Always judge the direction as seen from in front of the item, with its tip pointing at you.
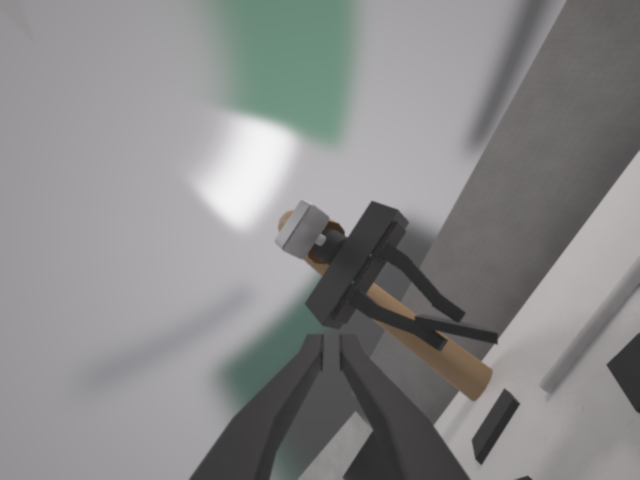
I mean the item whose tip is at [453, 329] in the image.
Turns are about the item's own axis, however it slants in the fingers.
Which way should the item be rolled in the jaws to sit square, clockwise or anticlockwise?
Clockwise

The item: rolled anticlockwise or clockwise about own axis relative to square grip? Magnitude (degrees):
Anticlockwise, 25.6°
